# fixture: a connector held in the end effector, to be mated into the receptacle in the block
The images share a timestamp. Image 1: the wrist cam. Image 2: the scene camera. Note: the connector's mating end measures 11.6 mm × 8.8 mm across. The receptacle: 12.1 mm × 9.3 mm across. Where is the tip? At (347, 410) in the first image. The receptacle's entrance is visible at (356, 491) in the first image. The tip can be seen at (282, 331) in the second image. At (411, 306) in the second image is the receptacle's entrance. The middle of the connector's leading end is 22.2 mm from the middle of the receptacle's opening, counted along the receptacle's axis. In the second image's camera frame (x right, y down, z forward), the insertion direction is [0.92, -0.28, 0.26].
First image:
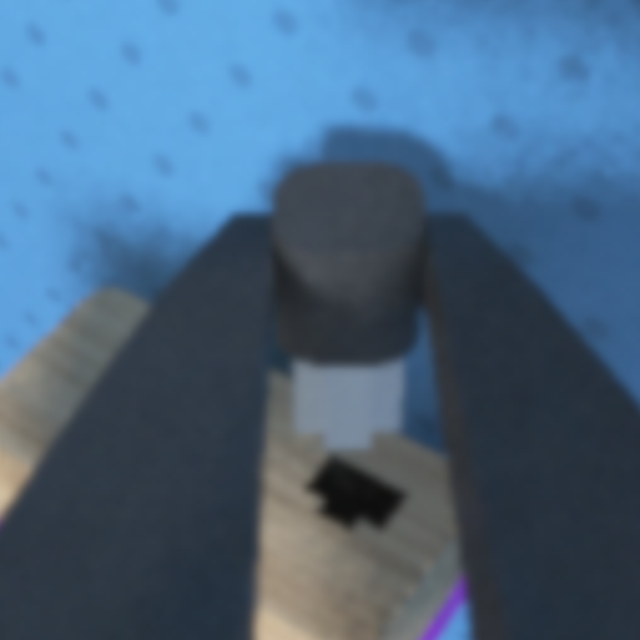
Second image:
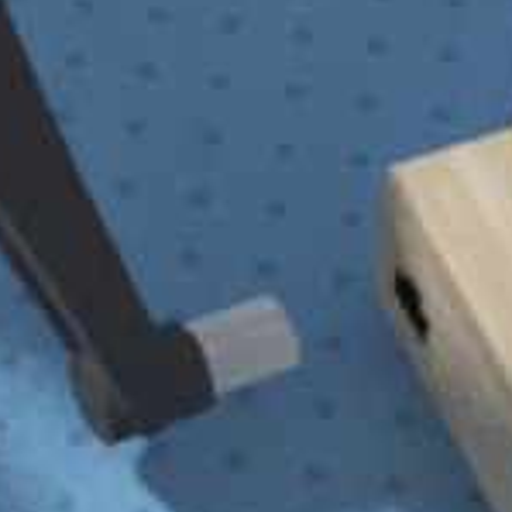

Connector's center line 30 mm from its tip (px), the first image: (349, 222)
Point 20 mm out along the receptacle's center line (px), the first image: (364, 398)
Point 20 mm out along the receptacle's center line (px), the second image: (293, 343)
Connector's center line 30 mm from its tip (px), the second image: (103, 396)
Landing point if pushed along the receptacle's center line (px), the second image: (413, 290)
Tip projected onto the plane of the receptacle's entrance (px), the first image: (339, 514)
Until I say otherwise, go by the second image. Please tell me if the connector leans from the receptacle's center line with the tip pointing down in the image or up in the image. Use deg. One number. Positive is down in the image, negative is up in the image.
-2
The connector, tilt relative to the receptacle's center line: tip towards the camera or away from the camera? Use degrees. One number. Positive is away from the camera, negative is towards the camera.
1
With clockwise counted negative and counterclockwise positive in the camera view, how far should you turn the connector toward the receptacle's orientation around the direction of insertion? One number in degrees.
-33°
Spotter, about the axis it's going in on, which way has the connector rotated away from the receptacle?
Counterclockwise
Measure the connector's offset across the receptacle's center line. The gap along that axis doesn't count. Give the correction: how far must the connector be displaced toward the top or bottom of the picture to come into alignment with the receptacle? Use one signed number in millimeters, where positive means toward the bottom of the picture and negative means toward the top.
+2 mm
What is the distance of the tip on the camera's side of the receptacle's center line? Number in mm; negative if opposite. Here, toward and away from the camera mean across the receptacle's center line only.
3
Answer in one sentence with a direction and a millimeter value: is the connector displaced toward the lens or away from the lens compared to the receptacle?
It is displaced 3 mm toward the lens.
